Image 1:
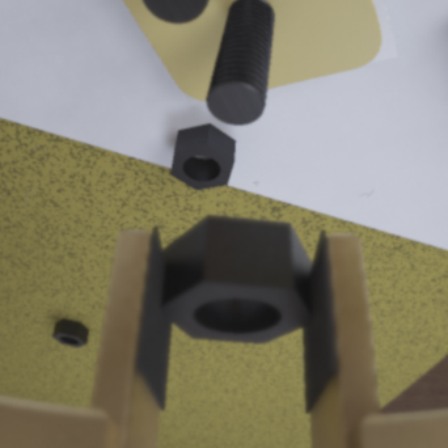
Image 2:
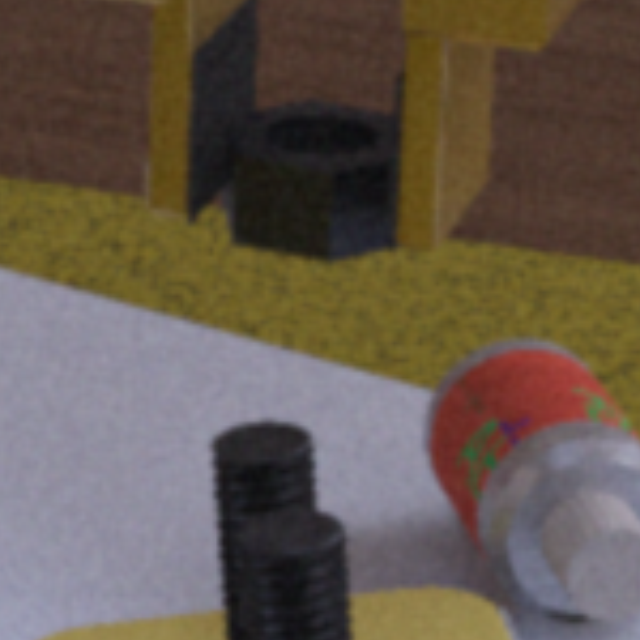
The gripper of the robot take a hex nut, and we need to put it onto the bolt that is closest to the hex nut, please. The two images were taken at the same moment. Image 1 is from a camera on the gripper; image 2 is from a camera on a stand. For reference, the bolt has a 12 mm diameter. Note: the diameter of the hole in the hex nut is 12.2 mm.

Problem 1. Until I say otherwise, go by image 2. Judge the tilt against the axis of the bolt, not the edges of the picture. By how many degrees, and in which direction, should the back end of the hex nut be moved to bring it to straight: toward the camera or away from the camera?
2°, away from the camera

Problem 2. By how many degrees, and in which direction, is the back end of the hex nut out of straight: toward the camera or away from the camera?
2°, toward the camera

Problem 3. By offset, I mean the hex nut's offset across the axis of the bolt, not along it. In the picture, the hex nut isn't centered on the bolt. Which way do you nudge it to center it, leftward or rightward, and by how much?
Leftward, 5.0 mm

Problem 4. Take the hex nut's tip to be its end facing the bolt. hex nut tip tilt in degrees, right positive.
-6

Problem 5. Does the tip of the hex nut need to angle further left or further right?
Further right

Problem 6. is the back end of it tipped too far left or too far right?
right
